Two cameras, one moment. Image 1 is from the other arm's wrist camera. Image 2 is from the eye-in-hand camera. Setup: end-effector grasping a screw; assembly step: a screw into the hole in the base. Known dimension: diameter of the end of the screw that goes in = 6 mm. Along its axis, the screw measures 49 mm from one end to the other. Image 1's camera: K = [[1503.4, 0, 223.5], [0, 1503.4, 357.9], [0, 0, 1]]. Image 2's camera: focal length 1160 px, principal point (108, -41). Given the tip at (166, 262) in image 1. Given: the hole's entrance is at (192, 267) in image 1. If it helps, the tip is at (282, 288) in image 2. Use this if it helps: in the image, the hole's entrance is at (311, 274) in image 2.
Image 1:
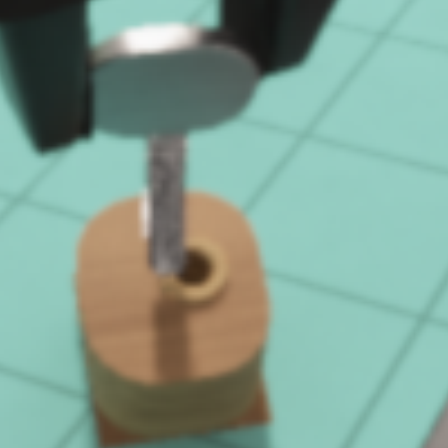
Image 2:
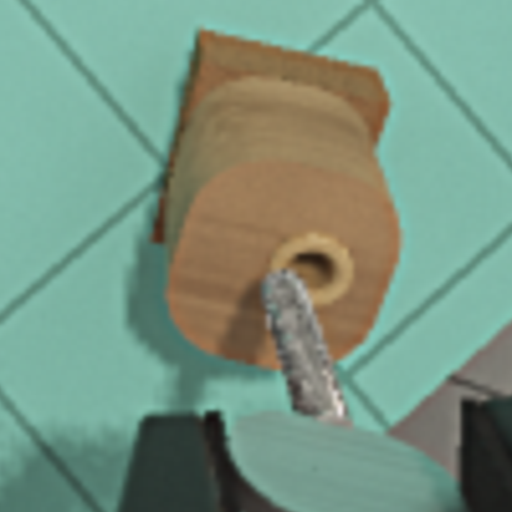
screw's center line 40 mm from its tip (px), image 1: (165, 88)
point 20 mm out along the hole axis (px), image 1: (195, 206)
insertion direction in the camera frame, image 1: [-0.04, 0.39, 0.92]
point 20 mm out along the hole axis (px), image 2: (331, 373)
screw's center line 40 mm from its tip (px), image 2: (343, 485)
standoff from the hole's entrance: 4.2 mm
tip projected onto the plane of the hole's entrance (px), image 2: (279, 270)
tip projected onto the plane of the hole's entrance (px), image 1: (166, 274)
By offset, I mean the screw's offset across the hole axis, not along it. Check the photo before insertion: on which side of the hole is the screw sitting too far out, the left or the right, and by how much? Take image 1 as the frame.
The left, 4.1 mm
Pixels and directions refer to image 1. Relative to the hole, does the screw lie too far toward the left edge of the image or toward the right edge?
It lies too far toward the left edge.
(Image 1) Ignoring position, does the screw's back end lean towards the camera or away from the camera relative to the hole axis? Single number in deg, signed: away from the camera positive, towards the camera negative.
8
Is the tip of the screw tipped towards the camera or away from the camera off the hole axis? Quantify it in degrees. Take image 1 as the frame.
towards, 8°
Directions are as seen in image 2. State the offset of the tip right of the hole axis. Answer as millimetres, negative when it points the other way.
-4.1
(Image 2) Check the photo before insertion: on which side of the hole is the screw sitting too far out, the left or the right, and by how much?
The left, 4.1 mm
